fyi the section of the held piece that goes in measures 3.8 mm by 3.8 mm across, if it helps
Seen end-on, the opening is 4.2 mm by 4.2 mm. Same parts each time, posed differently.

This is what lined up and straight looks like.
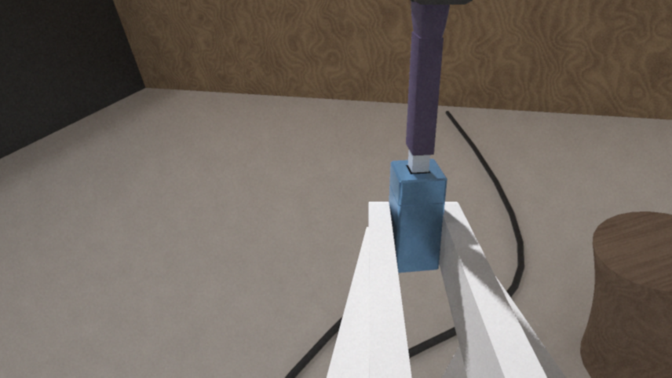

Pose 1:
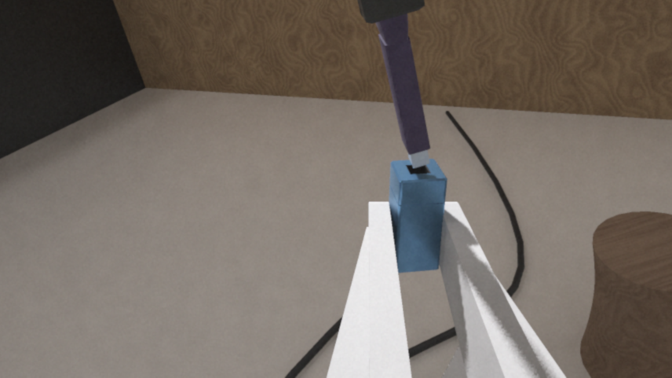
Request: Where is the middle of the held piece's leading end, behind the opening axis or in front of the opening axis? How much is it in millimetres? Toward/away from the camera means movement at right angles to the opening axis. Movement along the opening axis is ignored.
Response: 0 mm
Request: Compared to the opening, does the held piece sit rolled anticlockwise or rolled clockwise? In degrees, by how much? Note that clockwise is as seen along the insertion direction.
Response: 0°
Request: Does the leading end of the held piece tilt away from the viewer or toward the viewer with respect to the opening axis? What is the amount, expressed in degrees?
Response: 11° away
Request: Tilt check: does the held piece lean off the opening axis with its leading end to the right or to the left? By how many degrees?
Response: 13° right
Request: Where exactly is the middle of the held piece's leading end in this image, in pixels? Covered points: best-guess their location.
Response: (419, 161)
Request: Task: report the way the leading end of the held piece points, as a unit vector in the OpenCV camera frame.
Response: [0.23, 0.81, 0.54]
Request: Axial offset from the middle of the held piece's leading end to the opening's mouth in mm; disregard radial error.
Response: 2 mm

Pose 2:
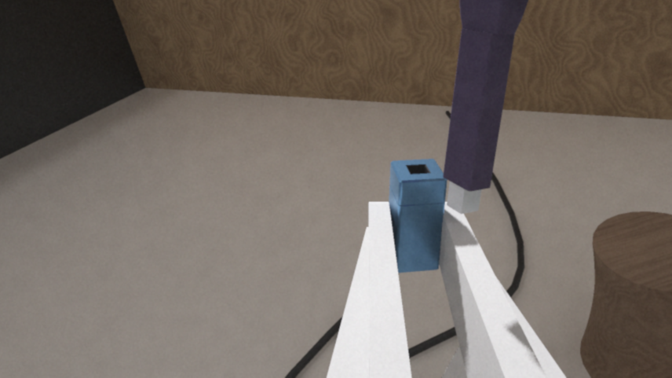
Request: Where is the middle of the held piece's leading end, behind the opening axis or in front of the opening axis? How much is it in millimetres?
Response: 25 mm in front
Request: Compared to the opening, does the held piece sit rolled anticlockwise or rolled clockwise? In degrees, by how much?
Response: 21° anticlockwise
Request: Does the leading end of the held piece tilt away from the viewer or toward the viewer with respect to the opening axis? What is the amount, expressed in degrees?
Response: 7° toward
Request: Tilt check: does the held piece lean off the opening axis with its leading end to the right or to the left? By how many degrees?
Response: 2° left
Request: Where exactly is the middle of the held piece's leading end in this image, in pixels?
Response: (462, 208)
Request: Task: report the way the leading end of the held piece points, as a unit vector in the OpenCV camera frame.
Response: [-0.07, 0.94, 0.32]
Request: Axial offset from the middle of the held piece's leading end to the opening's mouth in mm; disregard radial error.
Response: 5 mm

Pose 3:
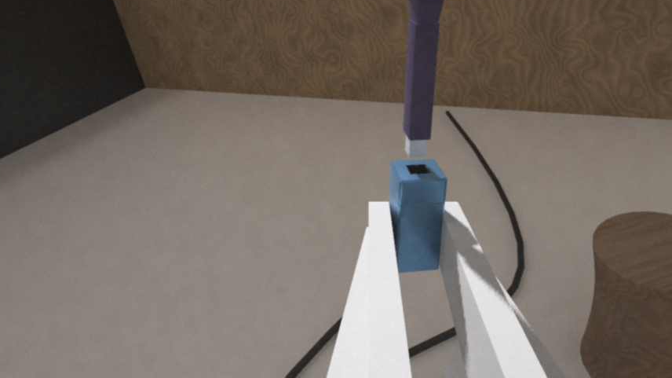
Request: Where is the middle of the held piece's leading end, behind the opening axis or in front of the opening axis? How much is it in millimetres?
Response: 3 mm behind
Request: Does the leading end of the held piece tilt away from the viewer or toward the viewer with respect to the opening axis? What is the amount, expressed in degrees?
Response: 0°
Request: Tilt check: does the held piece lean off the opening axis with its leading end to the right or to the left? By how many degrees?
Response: 0°
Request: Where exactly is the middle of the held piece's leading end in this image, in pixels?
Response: (415, 153)
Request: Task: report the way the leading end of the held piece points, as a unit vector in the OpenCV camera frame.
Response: [-0.01, 0.91, 0.42]
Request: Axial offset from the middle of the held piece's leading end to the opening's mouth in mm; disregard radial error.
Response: 2 mm

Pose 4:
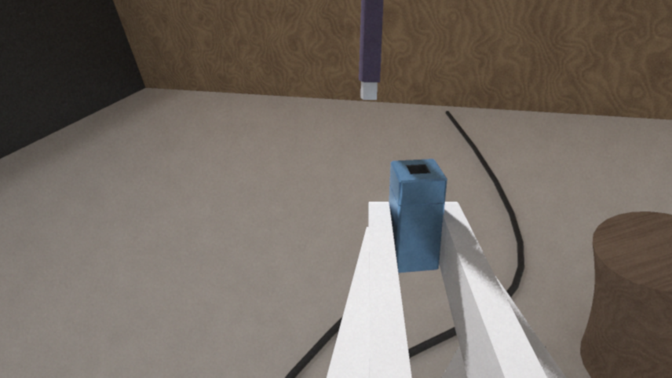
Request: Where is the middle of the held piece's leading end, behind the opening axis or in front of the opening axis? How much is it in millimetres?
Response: 30 mm behind
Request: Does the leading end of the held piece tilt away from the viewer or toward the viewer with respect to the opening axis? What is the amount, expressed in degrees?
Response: 11° toward
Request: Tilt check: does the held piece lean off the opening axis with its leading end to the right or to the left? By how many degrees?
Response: 0°
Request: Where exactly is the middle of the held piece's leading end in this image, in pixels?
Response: (368, 98)
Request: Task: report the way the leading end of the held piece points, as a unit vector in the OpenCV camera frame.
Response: [-0.03, 0.97, 0.24]
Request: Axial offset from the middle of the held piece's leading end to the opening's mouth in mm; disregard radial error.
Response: 6 mm

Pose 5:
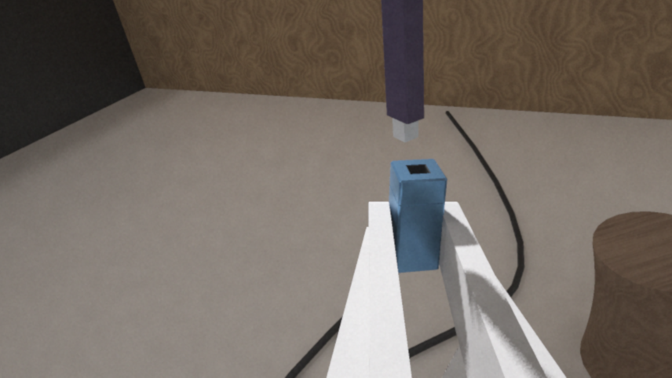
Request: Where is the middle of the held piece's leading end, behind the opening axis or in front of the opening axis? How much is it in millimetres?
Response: 2 mm in front
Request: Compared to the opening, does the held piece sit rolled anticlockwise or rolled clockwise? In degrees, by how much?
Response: 27° anticlockwise
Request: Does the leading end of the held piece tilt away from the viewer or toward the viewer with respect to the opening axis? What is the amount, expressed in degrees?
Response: 3° away
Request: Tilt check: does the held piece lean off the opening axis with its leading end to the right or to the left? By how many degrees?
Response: 4° right
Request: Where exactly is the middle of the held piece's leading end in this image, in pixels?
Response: (405, 137)
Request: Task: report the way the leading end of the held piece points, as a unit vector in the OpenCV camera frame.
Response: [0.07, 0.88, 0.47]
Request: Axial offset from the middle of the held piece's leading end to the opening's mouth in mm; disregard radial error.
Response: 8 mm
